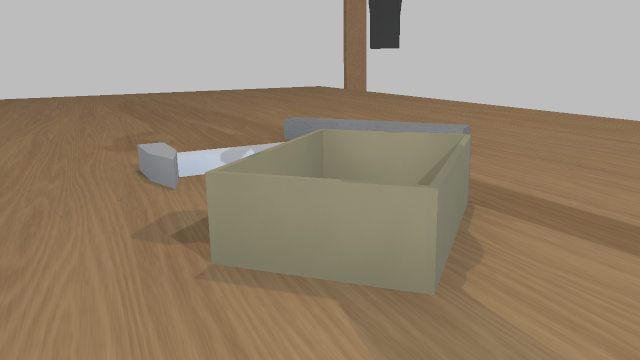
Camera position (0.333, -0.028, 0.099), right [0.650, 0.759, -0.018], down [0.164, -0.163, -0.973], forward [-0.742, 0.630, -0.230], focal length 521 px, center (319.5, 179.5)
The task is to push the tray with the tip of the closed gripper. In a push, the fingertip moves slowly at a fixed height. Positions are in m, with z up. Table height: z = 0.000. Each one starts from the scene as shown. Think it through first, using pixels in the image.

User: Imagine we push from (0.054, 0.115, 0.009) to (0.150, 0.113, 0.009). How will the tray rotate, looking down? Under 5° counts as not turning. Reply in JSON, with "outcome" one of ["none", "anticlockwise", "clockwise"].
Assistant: Center of mass: (361, 200)
Path: (204, 210) to (298, 253)
Looking along the push, its line passes 0.068 m right of the center of mass.
Pushing on the right turns it counterclockwise.
Answer: {"outcome": "anticlockwise"}

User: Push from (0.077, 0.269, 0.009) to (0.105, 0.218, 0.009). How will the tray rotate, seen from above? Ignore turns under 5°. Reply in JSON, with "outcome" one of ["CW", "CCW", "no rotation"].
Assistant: Center of mass: (361, 200)
Path: (399, 176) to (380, 195)
Looking along the push, its line passes 0.001 m left of the center of mass.
That leaves almost no lever to turn it.
Answer: {"outcome": "no rotation"}
